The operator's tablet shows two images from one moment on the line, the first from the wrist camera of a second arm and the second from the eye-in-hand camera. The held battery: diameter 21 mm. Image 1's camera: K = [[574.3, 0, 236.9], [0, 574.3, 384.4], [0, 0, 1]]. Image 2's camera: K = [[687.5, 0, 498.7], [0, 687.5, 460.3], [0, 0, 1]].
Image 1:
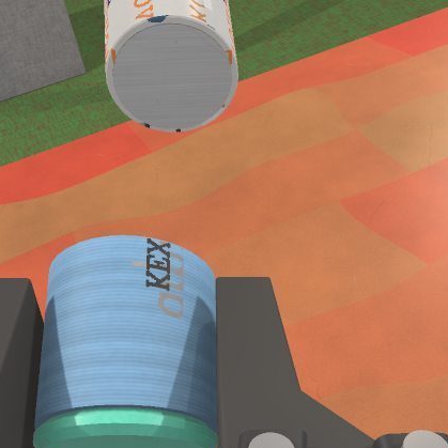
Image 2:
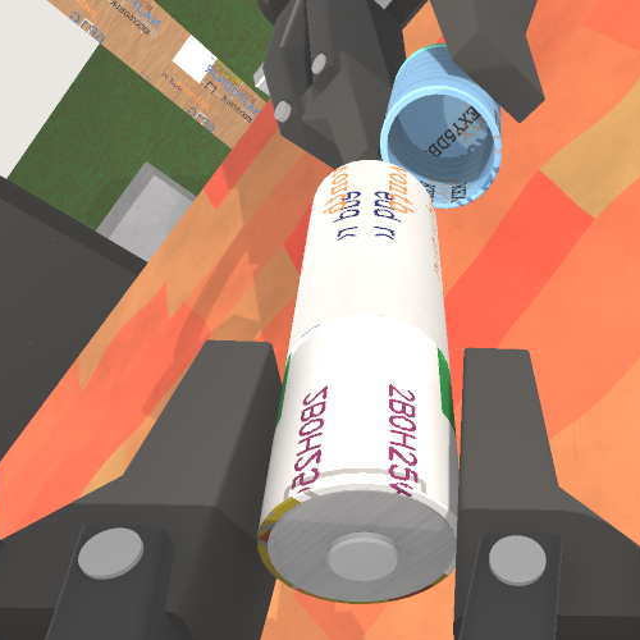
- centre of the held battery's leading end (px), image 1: x=173, y=81
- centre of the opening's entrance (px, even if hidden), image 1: x=134, y=280
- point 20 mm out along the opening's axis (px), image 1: x=138, y=174
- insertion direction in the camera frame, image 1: [0.03, 0.94, -0.33]
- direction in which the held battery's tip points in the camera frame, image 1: [0.10, 0.92, -0.39]
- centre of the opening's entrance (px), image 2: x=441, y=151
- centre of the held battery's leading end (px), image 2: x=374, y=220
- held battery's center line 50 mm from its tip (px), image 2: x=368, y=418
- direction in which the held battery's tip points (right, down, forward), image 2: [-0.11, -0.72, 0.68]
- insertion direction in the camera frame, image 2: [-0.01, -0.73, 0.68]
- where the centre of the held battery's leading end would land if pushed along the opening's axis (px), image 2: x=392, y=143
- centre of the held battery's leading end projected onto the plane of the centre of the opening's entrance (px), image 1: x=170, y=252

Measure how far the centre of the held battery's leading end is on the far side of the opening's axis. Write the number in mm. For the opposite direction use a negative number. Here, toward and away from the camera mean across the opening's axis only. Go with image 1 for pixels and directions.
-8.5

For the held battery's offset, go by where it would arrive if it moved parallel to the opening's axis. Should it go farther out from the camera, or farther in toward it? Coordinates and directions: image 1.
Farther out from the camera, 8.5 mm.

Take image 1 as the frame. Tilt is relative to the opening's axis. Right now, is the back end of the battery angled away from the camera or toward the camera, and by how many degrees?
Away from the camera, 4 degrees

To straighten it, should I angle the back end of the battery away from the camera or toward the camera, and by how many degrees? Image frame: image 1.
Toward the camera, 4 degrees

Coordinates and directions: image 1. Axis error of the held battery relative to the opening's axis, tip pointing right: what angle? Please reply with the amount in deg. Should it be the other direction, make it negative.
+4

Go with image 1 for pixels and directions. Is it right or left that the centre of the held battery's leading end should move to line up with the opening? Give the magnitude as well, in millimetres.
left, 5.1 mm

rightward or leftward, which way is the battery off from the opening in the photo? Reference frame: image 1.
rightward

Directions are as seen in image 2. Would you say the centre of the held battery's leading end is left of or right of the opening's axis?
left
